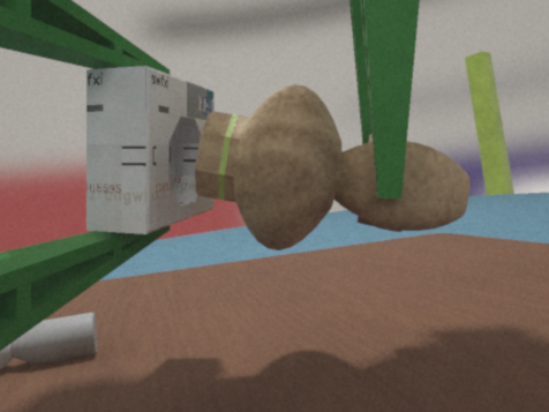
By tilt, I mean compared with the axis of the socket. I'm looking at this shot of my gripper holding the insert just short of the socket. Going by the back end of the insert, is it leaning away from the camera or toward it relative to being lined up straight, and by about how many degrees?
Away from the camera, 9.9°
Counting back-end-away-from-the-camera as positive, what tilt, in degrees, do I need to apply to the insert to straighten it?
-9.9 degrees
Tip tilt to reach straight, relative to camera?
9.9° away from the camera.
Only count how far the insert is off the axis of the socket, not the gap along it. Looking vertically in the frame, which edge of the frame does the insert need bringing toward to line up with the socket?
The bottom edge
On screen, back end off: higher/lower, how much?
Lower, 8.9°
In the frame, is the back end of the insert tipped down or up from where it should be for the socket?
down
